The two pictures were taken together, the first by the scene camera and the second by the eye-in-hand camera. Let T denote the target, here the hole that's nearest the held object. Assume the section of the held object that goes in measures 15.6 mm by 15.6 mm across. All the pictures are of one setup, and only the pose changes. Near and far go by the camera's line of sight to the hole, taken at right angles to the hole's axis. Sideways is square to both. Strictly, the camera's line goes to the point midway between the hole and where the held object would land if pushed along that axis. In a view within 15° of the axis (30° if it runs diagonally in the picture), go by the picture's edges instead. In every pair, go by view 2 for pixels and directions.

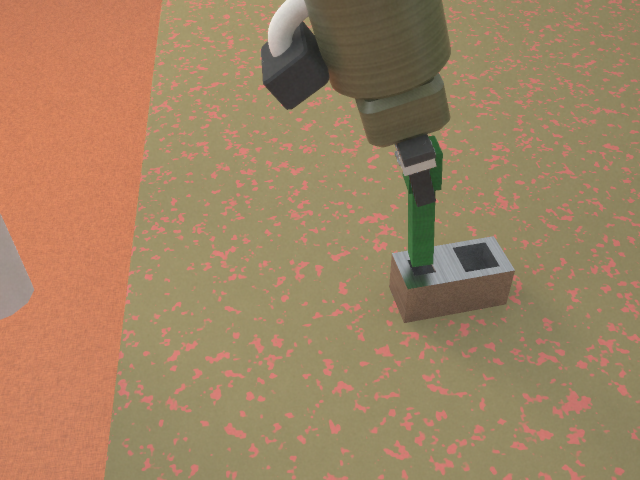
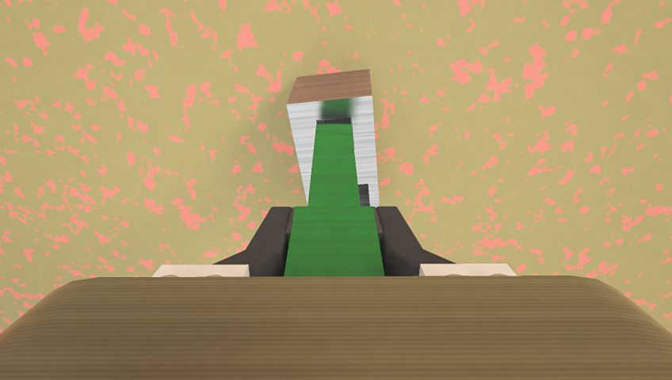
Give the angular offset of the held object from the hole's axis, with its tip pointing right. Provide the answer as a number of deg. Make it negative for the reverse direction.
-2.4

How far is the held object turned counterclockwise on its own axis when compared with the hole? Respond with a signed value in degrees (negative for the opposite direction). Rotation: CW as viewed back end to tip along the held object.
-6.8

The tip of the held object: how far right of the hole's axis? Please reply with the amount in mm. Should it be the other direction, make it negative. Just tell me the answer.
-0.4

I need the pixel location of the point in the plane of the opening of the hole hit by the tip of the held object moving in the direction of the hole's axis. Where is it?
(334, 132)

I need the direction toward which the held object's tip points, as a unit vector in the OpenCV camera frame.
[0.00, -0.53, 0.85]

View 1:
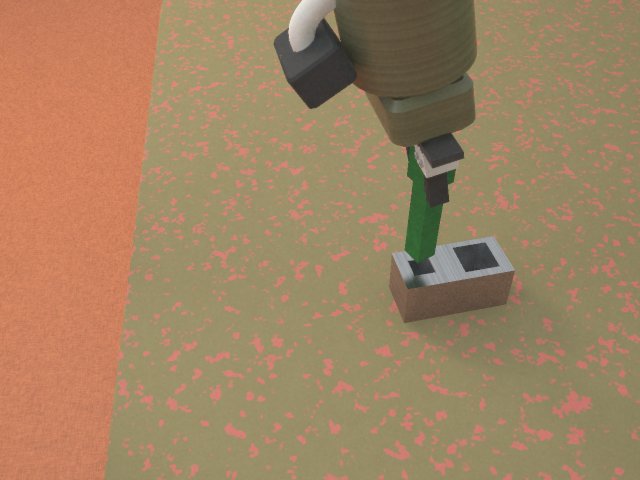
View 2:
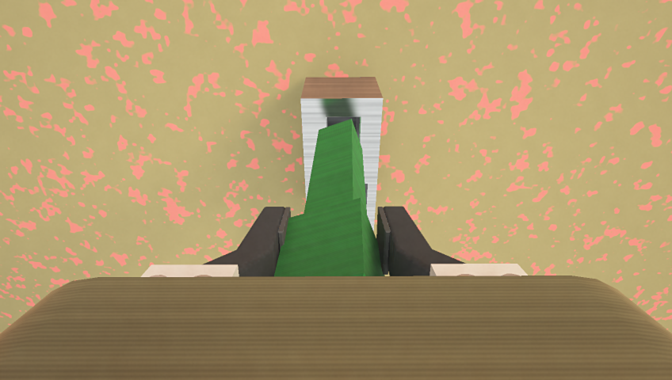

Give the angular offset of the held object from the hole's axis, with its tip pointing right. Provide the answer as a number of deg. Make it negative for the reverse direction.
+2.1

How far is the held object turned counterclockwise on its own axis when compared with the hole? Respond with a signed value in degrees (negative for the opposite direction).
+19.8

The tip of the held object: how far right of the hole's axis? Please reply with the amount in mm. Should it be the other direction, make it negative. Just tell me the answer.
-1.3

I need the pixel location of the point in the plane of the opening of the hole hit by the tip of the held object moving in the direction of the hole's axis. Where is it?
(340, 125)

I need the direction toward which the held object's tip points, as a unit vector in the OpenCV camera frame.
[0.03, -0.53, 0.84]

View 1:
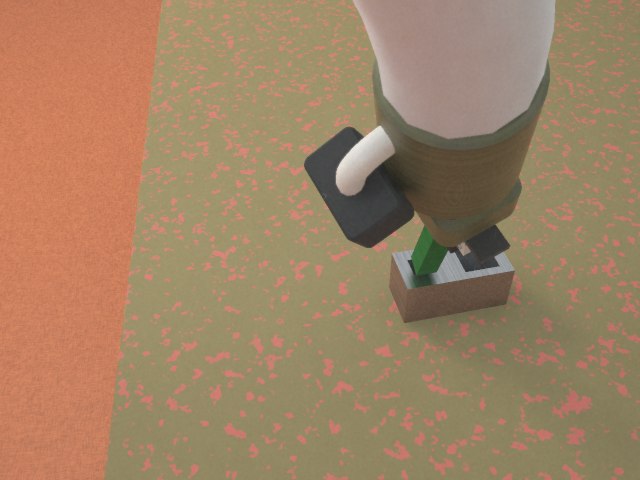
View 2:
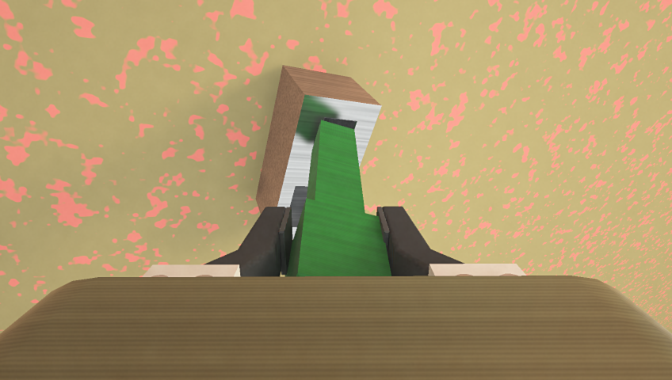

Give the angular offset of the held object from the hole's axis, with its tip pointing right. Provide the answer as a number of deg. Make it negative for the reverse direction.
+13.7

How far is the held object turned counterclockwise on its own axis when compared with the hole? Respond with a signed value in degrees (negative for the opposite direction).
-1.2

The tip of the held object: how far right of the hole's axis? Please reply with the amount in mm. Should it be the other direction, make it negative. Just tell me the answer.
-2.4

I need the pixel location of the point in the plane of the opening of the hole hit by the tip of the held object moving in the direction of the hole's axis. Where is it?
(328, 134)

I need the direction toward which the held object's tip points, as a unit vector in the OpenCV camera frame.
[0.00, -0.53, 0.85]

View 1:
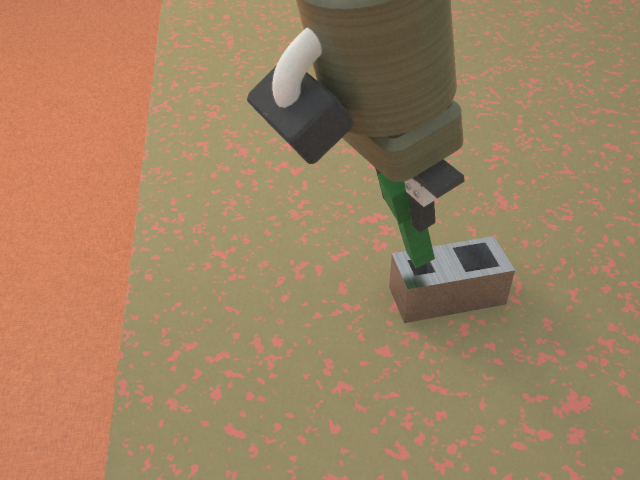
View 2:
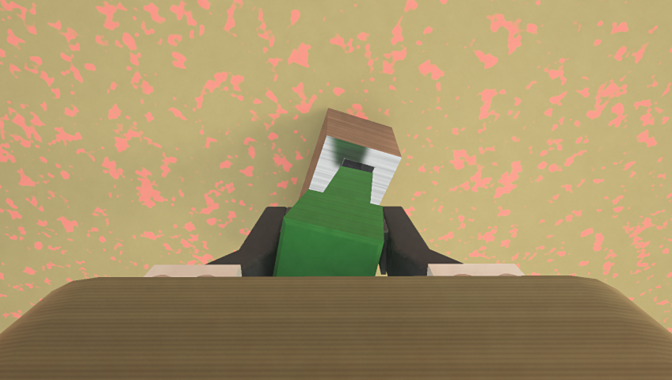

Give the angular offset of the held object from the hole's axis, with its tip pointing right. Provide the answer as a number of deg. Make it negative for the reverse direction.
+4.6

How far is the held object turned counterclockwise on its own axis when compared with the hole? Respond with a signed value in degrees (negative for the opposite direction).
+7.4

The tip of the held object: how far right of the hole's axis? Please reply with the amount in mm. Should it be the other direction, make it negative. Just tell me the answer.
-0.8

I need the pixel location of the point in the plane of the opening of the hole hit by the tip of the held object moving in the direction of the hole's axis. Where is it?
(352, 171)

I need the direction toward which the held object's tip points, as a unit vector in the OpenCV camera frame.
[0.12, -0.22, 0.97]

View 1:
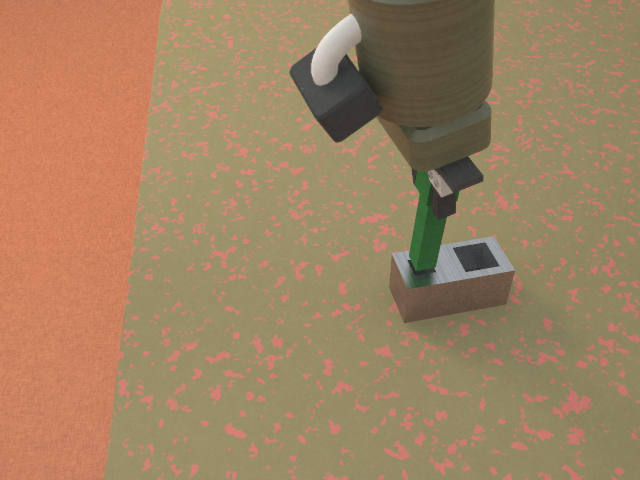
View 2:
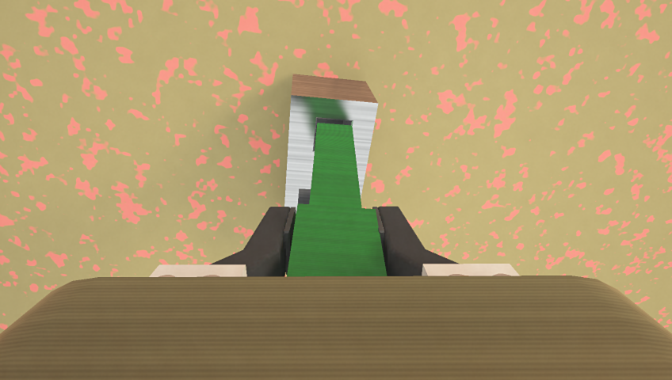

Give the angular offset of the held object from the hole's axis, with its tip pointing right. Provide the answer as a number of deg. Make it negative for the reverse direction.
+4.3

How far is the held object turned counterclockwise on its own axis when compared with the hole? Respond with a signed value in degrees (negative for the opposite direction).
+1.9

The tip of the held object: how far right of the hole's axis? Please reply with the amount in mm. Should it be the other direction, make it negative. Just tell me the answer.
0.0

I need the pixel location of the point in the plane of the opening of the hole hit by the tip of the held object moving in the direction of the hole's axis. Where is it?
(332, 136)

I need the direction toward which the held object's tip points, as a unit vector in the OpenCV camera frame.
[0.00, -0.53, 0.85]
